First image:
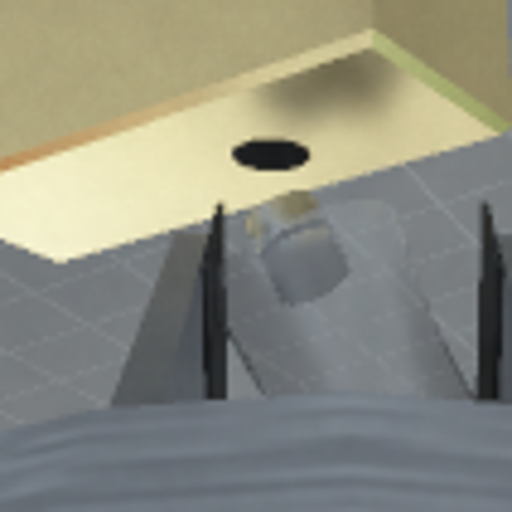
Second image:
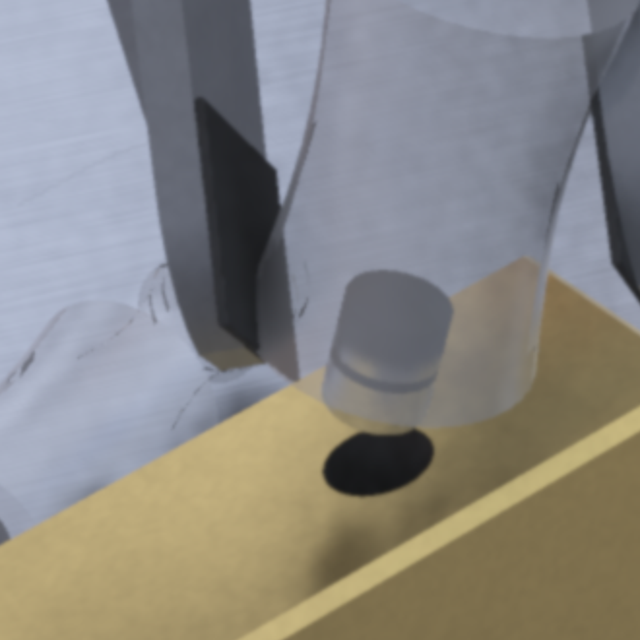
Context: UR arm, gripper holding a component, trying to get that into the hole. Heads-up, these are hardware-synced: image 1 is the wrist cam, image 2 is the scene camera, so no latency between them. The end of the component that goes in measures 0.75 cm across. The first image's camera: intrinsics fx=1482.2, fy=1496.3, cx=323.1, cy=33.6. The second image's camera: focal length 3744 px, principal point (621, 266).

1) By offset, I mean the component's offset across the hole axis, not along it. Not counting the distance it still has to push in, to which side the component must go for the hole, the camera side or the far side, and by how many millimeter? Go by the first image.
To the camera side, 0.9 mm.
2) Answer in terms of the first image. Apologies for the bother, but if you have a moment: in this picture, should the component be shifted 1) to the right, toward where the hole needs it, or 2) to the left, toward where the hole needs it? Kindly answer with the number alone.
2
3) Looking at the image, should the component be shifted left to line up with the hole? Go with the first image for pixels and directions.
Yes
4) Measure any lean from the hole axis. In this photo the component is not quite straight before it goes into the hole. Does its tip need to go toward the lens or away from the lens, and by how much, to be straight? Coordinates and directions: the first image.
Toward the lens, 4°
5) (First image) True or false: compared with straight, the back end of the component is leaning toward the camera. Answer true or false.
true
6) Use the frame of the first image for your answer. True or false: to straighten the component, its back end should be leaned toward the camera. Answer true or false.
false
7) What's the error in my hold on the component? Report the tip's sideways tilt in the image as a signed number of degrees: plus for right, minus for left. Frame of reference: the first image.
-24°
